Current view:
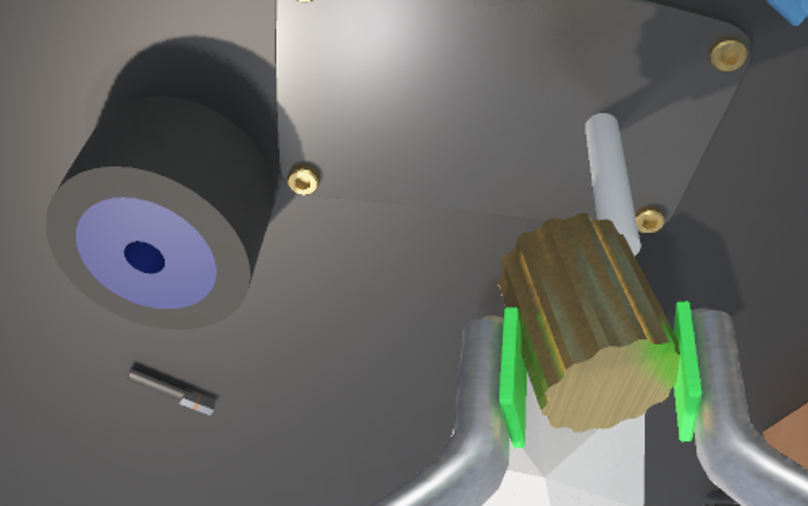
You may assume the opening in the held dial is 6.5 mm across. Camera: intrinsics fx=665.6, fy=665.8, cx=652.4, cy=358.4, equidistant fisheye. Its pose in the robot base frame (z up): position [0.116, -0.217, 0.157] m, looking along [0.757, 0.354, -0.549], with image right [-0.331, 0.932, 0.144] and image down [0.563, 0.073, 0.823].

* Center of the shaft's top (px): (620, 247)
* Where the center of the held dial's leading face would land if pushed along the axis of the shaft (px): (562, 251)
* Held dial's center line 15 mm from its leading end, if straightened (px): (569, 344)
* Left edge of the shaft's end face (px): (601, 250)
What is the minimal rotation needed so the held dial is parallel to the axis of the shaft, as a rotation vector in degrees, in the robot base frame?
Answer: [13, 4, 0]
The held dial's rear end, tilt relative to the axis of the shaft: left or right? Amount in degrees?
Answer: 13° right
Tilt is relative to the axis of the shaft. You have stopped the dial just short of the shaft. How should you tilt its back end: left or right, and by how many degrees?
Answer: Left, 13°
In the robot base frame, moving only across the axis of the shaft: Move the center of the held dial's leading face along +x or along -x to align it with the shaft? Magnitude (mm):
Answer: 2 mm -x
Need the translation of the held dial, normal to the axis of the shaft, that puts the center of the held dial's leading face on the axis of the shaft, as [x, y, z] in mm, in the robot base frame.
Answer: [-2.4, 8.9, 0.0]
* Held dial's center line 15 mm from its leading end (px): (594, 340)
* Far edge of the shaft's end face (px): (621, 261)
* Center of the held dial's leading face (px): (563, 264)
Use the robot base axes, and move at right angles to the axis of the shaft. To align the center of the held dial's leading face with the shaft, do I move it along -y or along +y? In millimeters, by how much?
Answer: 9 mm +y
